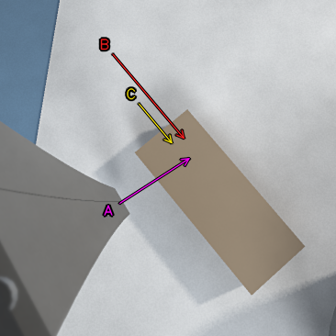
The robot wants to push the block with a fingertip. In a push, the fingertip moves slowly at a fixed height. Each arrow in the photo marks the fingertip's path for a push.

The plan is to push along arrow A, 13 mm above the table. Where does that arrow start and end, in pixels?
From (119, 203) to (189, 158)

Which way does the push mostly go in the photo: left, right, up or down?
right

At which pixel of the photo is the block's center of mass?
(218, 198)

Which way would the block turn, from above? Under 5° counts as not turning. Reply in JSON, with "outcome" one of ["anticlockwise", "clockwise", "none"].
{"outcome": "clockwise"}
